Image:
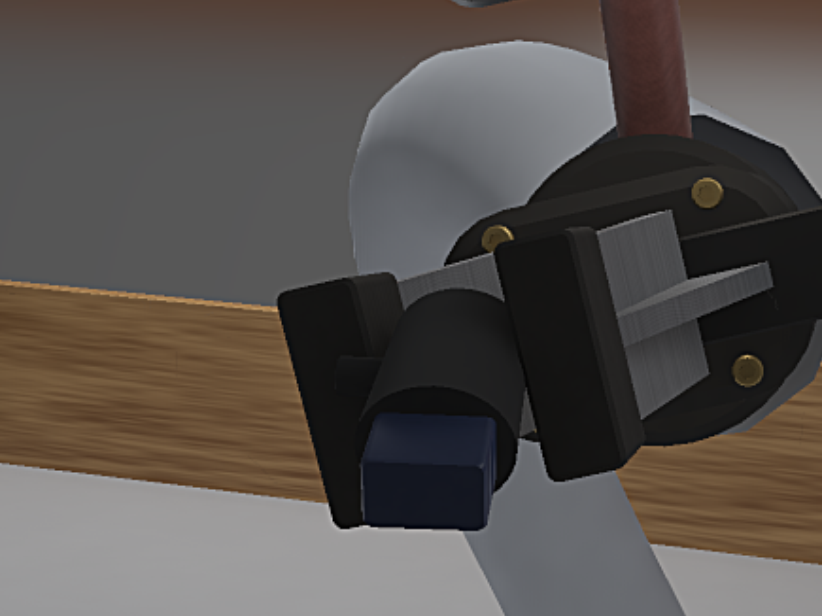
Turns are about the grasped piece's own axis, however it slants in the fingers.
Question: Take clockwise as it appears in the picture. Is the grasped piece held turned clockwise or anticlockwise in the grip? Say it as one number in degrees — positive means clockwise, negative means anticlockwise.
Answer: 16.9
